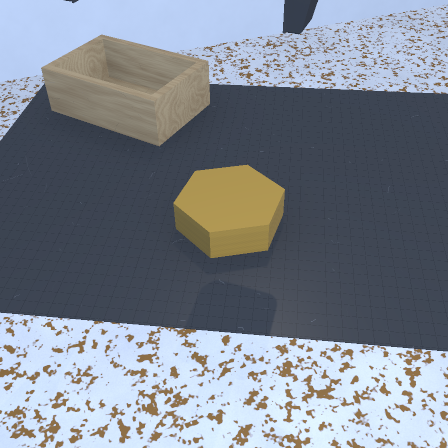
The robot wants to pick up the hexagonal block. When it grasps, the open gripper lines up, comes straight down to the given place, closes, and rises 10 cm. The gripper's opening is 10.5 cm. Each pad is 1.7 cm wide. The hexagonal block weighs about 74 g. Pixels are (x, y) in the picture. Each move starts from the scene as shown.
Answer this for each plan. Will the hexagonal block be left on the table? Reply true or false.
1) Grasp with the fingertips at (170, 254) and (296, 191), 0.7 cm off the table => false
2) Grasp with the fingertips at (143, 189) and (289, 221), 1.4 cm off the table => false
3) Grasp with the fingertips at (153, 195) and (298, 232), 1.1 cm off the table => false
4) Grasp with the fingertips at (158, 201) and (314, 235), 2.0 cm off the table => false
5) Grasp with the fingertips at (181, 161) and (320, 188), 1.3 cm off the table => true
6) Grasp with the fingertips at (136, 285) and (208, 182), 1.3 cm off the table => true
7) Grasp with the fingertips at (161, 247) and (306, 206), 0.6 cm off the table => false
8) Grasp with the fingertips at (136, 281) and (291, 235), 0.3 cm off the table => true
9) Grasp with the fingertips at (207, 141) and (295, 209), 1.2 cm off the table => true
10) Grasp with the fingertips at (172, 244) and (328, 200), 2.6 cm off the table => true
